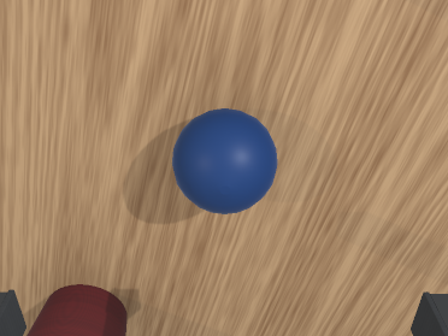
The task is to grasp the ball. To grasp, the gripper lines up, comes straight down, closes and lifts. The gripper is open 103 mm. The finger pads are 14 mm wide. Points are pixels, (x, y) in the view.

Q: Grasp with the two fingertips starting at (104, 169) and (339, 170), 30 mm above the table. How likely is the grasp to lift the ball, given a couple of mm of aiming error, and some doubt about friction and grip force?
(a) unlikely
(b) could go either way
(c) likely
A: b
